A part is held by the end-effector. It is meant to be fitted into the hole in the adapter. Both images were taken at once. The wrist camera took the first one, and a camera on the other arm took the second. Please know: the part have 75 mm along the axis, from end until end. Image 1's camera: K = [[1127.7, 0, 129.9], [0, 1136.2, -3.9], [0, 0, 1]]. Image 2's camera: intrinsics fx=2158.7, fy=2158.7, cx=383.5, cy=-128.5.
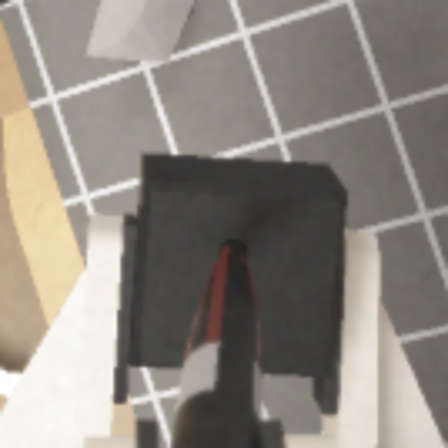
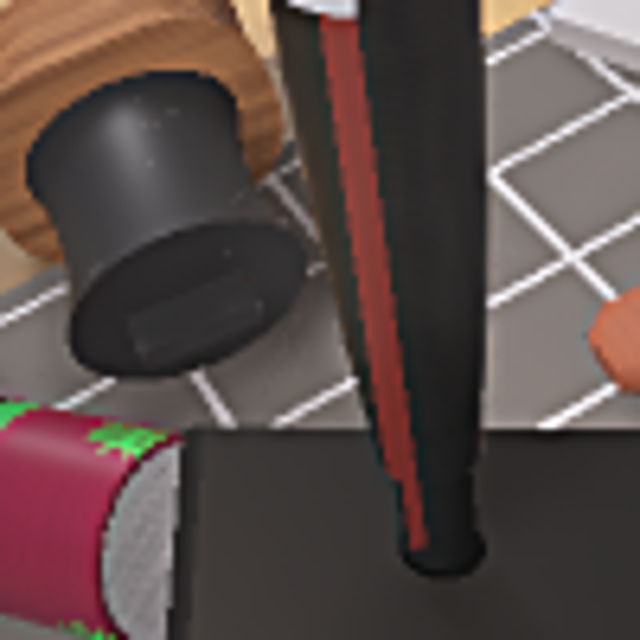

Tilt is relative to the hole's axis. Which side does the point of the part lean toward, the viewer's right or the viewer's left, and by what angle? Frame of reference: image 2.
The viewer's right, 7°
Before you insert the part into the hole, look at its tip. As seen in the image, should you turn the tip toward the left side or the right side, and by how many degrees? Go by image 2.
The left side, 7 degrees
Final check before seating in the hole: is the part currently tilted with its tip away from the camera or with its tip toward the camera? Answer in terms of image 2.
It is tilted with its tip 4° away from the camera.
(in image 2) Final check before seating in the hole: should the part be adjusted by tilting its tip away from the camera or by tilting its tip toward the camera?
It should be adjusted by tilting its tip 4° toward the camera.
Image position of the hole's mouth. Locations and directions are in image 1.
[233, 253]
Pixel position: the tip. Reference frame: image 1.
[232, 254]
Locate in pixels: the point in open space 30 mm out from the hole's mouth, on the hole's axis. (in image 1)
[259, 346]
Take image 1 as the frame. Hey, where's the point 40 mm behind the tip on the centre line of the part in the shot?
[219, 408]
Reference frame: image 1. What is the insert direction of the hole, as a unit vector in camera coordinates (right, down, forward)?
[-0.01, -0.11, 0.99]
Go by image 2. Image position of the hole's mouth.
[442, 546]
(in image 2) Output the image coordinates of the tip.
[440, 540]
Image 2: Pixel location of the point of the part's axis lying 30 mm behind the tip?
[380, 40]
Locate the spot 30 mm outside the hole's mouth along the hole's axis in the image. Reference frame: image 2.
[474, 18]
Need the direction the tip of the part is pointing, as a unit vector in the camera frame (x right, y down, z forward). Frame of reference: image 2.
[0.09, 0.84, 0.54]
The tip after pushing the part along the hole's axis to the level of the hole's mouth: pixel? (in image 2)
[440, 546]
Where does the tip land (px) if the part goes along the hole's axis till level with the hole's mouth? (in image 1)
[232, 253]
